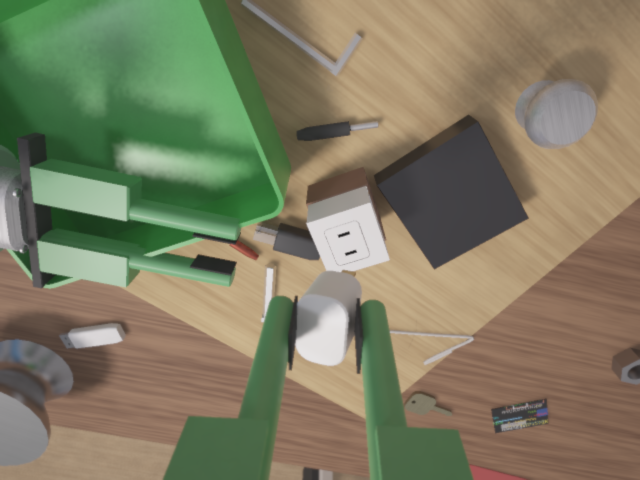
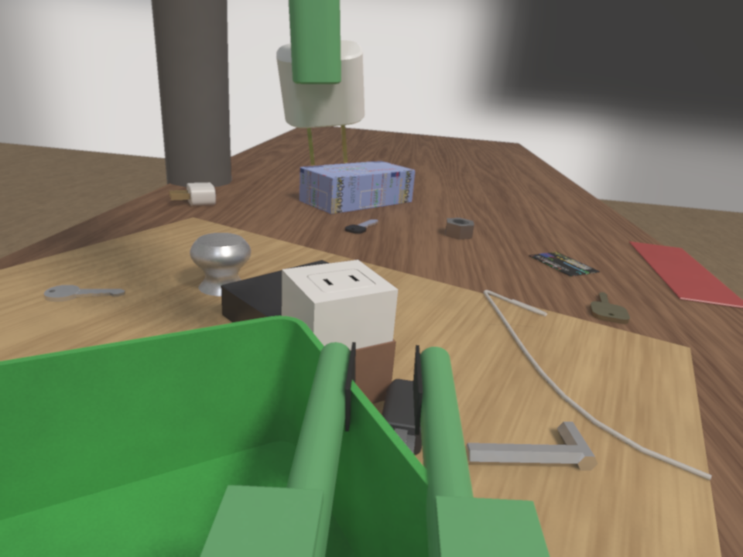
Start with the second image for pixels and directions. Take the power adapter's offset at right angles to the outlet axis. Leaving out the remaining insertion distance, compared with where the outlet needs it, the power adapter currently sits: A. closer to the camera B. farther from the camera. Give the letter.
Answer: A

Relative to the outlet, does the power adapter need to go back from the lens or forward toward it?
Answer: Back from the lens, 3 mm.

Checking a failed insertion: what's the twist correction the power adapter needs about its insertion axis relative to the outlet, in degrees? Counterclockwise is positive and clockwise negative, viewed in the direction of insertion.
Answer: 22°

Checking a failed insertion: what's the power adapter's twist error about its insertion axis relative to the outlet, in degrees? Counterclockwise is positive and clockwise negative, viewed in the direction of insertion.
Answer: -22°

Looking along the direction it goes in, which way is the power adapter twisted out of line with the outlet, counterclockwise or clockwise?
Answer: It's twisted 22° clockwise out of line.

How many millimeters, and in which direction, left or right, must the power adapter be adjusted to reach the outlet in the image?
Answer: 7 mm, right

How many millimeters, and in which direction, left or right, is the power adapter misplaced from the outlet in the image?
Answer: 7 mm, left

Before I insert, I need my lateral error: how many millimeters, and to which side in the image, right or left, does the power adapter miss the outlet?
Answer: 7 mm, left

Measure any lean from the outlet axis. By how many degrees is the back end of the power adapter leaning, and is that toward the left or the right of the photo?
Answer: 6°, toward the left.

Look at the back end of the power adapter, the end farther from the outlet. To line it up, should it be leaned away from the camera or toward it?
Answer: Away

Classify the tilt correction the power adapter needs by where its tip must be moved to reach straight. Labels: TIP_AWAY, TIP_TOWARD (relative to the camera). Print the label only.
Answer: TIP_TOWARD

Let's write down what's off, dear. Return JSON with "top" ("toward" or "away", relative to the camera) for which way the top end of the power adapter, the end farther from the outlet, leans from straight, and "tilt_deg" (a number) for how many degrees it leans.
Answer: {"top": "toward", "tilt_deg": 18}
